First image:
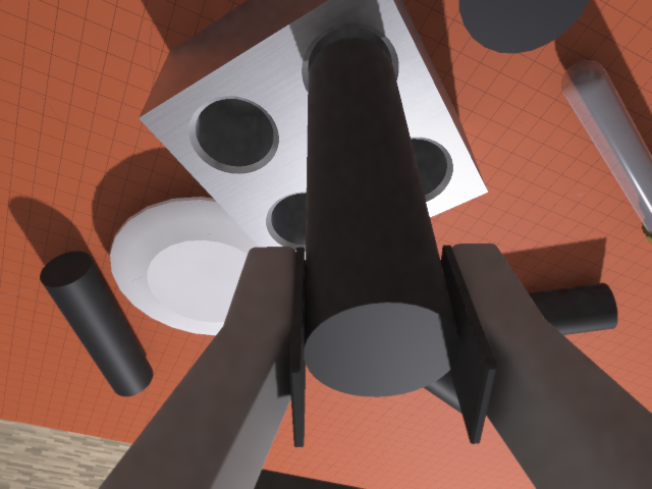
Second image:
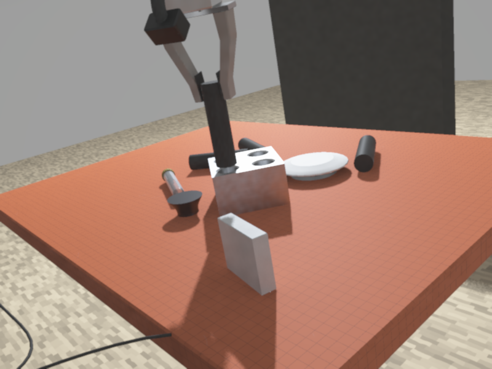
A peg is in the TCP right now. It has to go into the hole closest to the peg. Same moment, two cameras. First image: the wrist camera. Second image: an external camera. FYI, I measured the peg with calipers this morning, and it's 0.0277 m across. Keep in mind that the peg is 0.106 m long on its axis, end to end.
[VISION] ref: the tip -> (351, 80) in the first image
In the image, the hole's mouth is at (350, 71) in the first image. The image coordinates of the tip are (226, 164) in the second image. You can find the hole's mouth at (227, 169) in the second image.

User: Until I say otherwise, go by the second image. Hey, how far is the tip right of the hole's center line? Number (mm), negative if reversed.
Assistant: -0.1
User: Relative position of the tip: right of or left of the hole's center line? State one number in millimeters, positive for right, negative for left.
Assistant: -0.1
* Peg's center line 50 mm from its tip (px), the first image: (361, 170)
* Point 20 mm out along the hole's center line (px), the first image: (353, 101)
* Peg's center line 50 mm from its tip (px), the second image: (219, 126)
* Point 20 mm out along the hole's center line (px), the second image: (224, 154)
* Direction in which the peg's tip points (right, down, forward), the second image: [0.16, 0.93, 0.32]
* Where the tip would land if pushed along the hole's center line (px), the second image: (227, 169)
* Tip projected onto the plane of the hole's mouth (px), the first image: (350, 71)
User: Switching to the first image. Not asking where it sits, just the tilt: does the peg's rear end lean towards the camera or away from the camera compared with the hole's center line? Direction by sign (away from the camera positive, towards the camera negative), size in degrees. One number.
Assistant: 0
